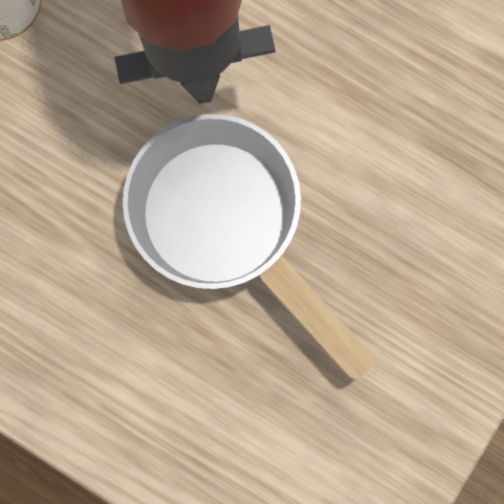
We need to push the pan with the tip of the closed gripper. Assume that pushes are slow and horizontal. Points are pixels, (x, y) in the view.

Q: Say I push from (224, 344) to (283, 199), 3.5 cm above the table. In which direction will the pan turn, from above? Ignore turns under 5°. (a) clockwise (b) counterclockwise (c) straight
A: b
